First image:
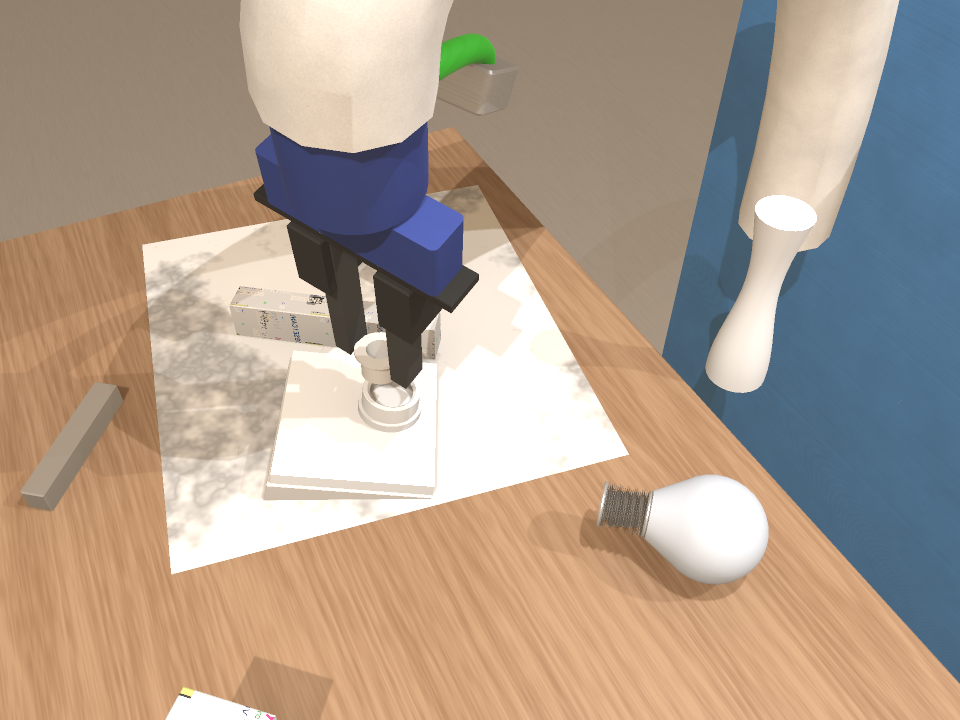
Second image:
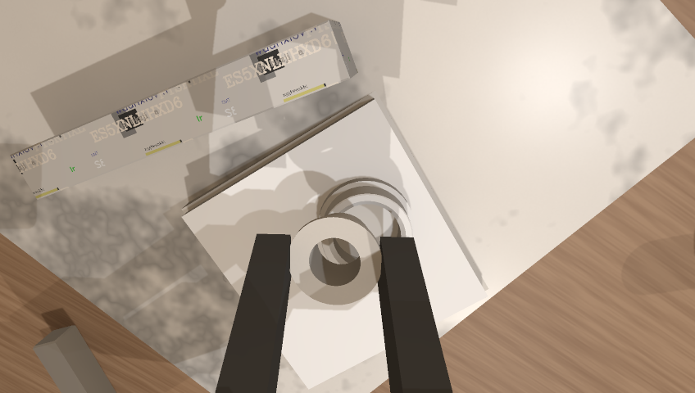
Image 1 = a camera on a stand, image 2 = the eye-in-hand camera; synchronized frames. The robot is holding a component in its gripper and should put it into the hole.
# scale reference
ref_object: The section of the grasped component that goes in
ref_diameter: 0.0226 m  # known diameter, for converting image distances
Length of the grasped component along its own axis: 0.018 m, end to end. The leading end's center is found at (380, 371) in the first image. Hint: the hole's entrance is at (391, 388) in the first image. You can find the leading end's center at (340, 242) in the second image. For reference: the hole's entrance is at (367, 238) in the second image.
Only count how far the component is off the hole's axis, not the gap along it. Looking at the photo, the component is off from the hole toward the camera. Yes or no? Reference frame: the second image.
Yes
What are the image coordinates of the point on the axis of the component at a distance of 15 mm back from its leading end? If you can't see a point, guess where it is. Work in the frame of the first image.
(380, 352)
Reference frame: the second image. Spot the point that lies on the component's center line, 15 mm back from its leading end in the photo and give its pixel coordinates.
(335, 259)
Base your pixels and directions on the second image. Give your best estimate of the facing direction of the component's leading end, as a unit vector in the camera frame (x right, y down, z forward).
[0.09, -0.26, 0.96]
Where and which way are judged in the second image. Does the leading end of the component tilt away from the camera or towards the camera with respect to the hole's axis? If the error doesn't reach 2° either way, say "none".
none
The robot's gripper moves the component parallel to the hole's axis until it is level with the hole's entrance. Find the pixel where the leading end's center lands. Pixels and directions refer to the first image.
(379, 380)
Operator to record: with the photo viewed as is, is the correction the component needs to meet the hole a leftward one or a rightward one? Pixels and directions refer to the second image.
Rightward
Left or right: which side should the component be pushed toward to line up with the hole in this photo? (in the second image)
right
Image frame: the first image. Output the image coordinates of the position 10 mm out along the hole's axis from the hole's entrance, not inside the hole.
(393, 377)
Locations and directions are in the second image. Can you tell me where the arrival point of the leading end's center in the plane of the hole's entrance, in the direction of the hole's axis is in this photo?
(340, 235)
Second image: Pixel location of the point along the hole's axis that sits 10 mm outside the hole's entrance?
(368, 248)
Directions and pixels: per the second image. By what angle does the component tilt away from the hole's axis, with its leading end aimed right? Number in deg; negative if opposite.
5
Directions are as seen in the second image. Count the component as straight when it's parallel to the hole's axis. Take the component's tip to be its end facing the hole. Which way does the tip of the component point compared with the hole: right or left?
Right
